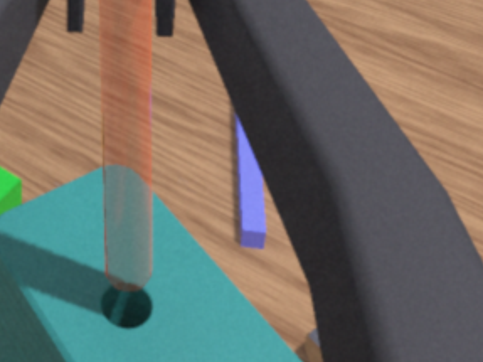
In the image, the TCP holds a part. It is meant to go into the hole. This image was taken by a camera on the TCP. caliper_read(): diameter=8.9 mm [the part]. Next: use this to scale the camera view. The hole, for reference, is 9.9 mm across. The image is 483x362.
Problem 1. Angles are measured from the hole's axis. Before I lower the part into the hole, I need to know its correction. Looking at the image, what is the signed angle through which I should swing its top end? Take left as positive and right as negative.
-3°

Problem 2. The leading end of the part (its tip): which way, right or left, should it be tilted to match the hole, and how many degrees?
Left, 3°

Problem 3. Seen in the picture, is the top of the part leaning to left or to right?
left

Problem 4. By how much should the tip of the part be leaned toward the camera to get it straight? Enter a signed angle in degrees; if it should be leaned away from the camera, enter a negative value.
-3°

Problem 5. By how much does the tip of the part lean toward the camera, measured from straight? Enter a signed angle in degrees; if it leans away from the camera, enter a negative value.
3°

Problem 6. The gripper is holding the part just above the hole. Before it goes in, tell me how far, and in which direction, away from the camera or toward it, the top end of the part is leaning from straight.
3 degrees, away from the camera

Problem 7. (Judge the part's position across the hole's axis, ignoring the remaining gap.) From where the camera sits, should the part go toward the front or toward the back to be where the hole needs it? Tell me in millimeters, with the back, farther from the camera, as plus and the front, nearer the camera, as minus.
-0.7 mm
